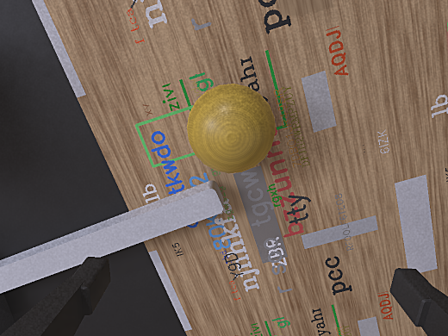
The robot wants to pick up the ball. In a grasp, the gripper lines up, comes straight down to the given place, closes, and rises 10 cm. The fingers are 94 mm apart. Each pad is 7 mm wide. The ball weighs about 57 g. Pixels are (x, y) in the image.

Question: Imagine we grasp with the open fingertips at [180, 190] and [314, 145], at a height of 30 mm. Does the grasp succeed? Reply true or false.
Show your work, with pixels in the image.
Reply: Way in: clear.
The fingers overlap it by 13 mm from their tips.
They only catch its edge, so the first finger pushes it aside.
Answer: false
